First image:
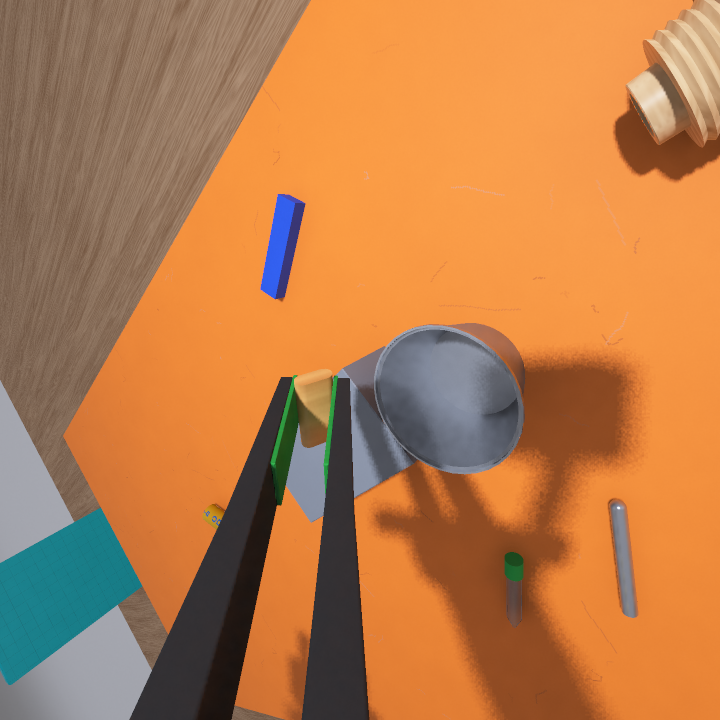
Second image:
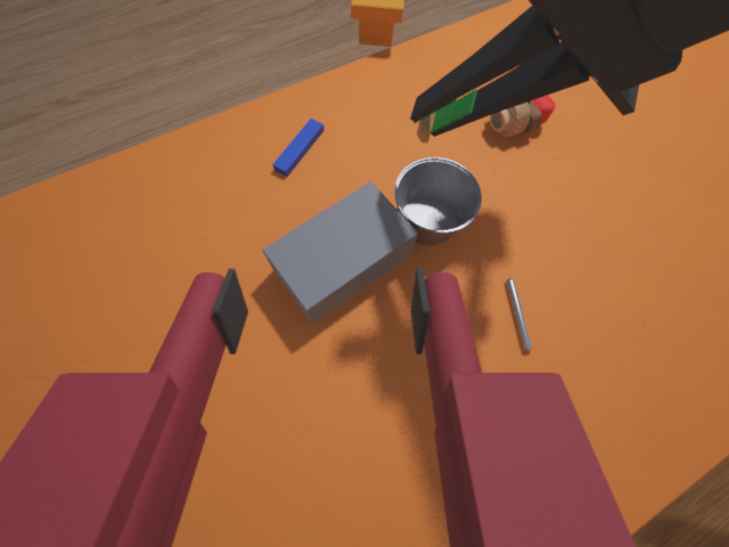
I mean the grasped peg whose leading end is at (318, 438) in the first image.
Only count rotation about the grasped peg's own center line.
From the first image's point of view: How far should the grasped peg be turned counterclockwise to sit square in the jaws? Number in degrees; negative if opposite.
-28.9
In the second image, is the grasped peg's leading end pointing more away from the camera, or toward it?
Toward
